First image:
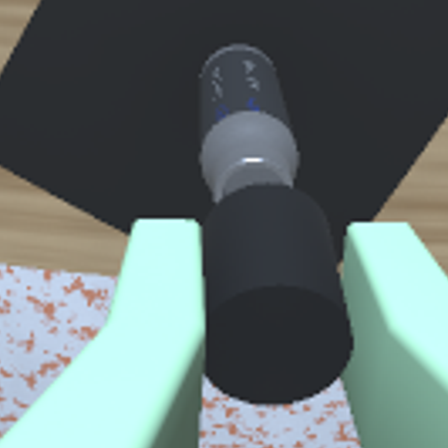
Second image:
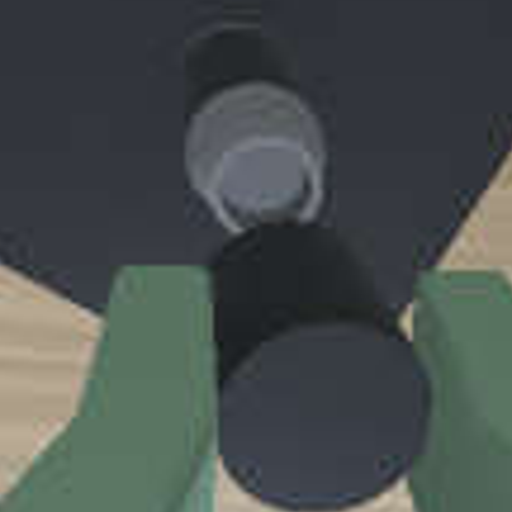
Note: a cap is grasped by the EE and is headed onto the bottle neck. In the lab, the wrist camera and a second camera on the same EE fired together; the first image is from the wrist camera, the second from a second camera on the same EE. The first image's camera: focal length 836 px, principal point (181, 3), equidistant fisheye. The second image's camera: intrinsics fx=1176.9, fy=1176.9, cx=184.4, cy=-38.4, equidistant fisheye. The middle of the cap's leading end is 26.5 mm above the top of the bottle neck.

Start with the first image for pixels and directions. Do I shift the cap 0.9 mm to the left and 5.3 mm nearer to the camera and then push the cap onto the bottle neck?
Not yet. That move goes the wrong way. Move the cap 0.9 mm to the left and 5.3 mm further from the camera. Then push it straight on.
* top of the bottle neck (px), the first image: (254, 195)
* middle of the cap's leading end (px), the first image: (265, 238)
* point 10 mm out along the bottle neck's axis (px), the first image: (257, 219)
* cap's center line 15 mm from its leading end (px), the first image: (270, 288)
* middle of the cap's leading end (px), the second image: (284, 302)
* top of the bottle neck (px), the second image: (265, 189)
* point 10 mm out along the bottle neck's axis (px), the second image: (272, 213)
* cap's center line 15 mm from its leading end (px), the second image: (303, 356)
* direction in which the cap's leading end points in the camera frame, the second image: [-0.05, -0.11, 0.99]
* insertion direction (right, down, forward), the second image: [-0.02, -0.13, 0.99]
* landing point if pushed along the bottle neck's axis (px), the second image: (264, 225)
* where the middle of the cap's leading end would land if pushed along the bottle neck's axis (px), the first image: (255, 171)

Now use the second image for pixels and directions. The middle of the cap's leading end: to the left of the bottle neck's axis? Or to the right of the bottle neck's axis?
left
